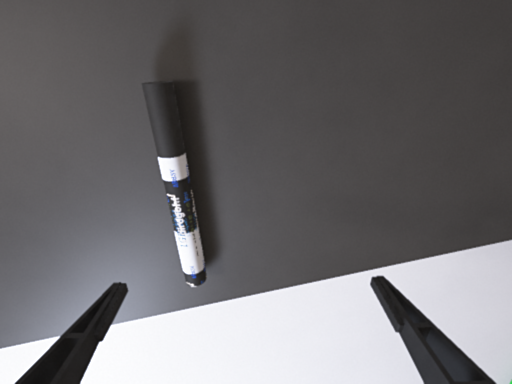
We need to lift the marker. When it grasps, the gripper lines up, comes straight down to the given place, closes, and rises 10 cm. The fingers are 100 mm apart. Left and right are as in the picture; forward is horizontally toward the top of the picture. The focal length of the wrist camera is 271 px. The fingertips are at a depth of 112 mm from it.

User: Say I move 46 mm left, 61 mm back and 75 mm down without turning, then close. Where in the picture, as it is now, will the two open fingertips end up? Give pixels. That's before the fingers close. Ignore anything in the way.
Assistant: (122, 271) and (255, 268)

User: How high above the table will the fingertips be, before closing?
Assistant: 7 mm

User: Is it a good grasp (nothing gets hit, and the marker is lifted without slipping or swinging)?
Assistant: Yes
